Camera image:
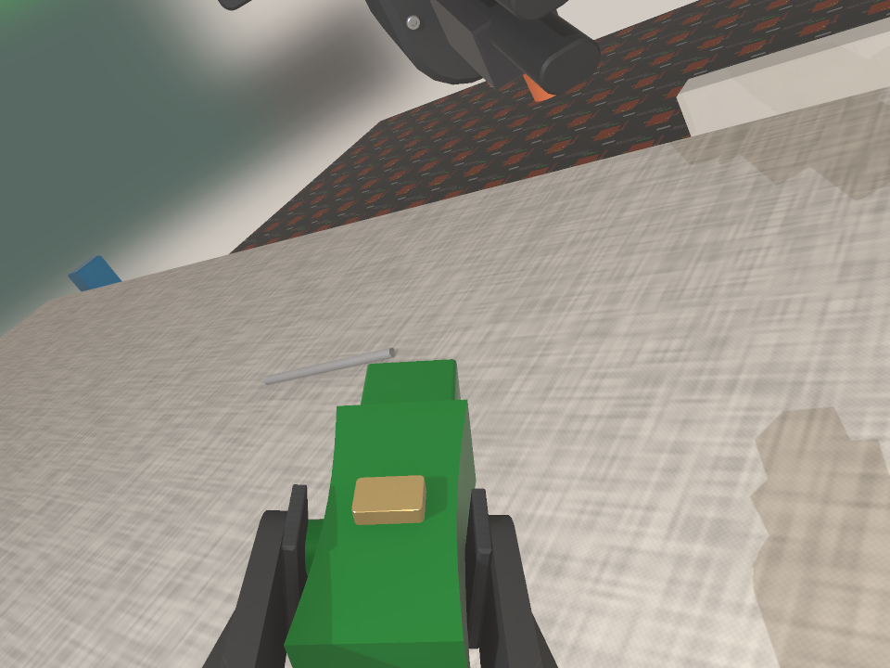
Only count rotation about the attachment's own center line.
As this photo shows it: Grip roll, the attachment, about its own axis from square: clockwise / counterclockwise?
Counterclockwise

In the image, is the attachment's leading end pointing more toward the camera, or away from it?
Away

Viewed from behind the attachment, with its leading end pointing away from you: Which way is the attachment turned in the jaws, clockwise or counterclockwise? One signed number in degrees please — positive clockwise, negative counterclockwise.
-9.4

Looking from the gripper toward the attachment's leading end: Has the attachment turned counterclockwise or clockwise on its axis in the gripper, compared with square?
Counterclockwise
